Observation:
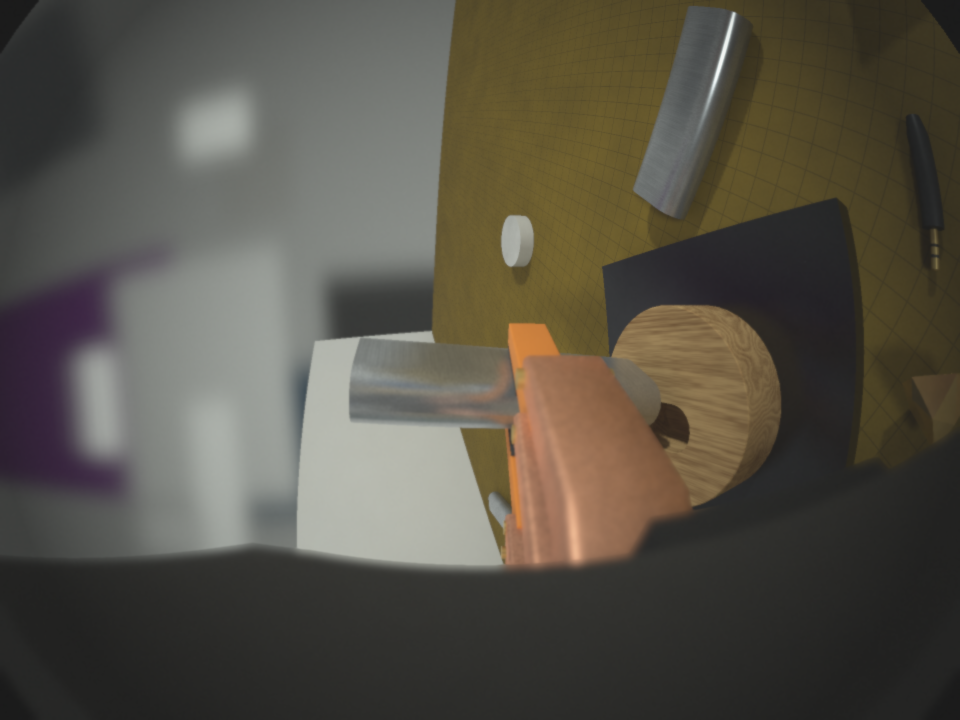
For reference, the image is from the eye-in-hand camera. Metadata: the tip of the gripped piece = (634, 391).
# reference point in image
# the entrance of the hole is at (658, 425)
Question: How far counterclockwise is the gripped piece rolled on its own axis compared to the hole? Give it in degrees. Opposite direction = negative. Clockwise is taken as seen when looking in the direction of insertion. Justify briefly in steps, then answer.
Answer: Across its tip, its midline runs from (626, 410) to (642, 370)
Matched to the hole, that would run from (631, 414) to (636, 367)
So it's rolled about 25° clockwise
Answer: -25
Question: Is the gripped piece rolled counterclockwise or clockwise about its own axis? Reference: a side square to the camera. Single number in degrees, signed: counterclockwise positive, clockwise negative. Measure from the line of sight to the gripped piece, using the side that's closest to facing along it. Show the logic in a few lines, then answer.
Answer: Across its tip, its midline runs from (626, 410) to (642, 370)
Square to the camera, that would run from (632, 414) to (634, 367)
So it's rolled about 30° clockwise
Answer: -30
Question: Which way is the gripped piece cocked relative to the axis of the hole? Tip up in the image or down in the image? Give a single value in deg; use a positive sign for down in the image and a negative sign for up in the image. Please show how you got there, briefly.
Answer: Tip at (634, 391)
50 mm back along its center line: (531, 387)
If it were straight, that would be at (533, 407)
The difference has a component of 20.5 px up in the image
At about 2.6 px/mm, that's 20.5 / 2.6 = 7.9 mm
Its rear end leans asin(7.9 / 50) = 9° that way, so its tip points down in the image
Answer: +9
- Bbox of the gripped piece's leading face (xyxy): [611, 358, 661, 426]
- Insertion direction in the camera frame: [0.96, -0.09, 0.27]
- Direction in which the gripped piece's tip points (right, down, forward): [0.97, 0.07, 0.24]
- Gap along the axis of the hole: 10.3 mm
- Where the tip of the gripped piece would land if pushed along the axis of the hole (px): (650, 388)
